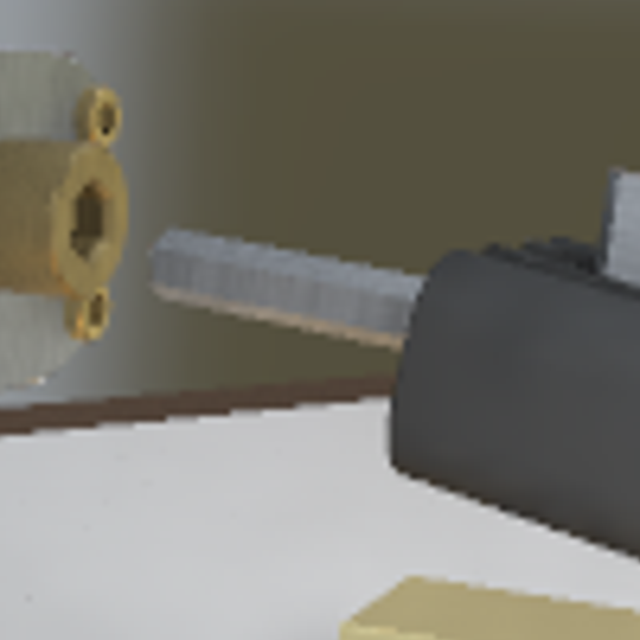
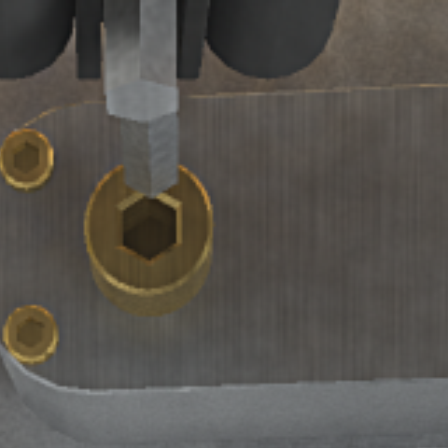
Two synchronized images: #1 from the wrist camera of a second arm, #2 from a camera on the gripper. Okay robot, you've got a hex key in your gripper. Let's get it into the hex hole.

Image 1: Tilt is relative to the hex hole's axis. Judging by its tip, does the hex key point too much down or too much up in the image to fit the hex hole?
up

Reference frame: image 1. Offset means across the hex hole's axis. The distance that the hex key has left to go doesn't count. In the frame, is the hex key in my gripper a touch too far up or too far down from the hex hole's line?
down
